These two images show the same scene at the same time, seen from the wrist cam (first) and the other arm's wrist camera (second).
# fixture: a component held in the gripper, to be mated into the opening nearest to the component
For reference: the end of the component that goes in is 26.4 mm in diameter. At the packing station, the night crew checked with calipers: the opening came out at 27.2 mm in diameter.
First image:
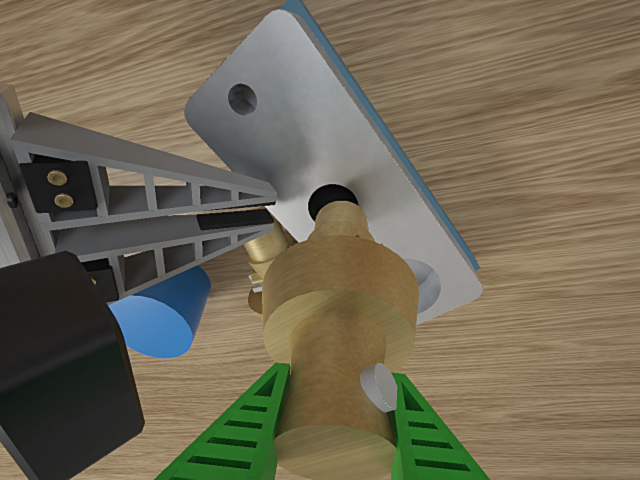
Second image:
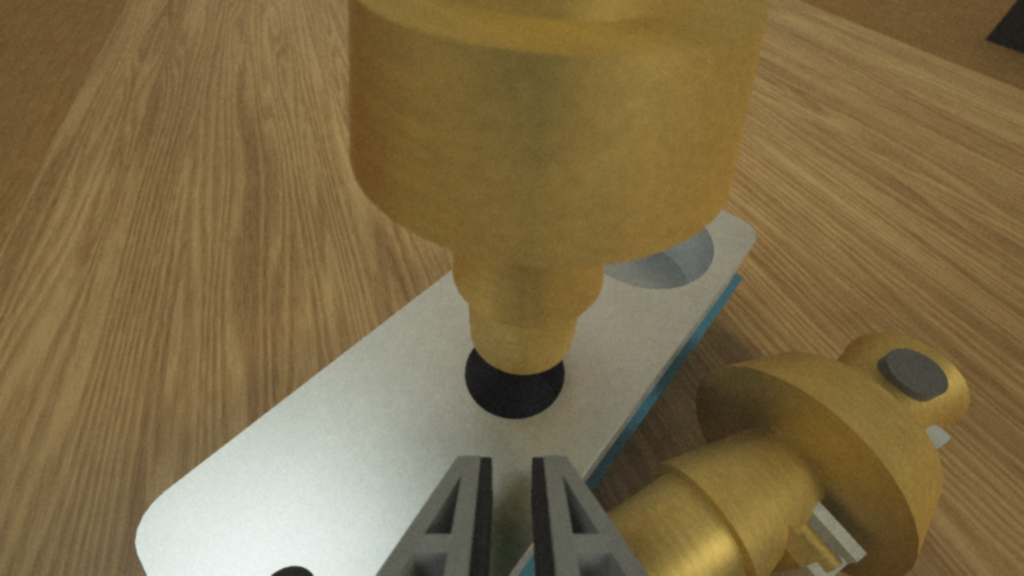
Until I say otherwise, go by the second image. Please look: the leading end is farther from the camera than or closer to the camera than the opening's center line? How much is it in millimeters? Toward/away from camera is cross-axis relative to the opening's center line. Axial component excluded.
Farther, 5.4 mm
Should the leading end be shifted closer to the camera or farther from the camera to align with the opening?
Closer
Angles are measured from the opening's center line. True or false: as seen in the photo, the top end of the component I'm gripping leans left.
False
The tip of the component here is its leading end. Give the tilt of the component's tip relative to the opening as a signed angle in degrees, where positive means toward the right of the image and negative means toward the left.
-3°
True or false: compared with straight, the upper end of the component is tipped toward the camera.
False
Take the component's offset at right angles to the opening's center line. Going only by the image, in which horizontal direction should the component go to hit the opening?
Leftward
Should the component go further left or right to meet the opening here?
left
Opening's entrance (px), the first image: [333, 207]
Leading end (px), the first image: [341, 222]
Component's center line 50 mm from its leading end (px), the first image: [339, 291]
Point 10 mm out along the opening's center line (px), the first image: [331, 216]
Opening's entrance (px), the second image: [514, 370]
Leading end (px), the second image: [521, 331]
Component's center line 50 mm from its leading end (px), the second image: [538, 160]
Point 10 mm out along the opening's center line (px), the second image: [514, 351]
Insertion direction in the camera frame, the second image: [0.01, 0.62, 0.78]
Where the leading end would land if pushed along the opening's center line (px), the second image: [521, 352]
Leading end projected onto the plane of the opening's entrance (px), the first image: [342, 212]
